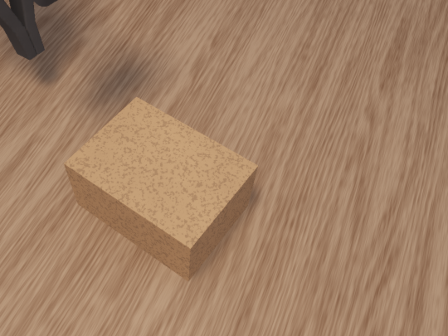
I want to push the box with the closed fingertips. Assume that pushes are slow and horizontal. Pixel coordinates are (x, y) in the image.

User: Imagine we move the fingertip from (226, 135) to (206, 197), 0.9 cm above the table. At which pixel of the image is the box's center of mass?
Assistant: (161, 186)

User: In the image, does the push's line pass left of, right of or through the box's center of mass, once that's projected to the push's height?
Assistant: Right of it

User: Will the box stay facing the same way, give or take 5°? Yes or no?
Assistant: No
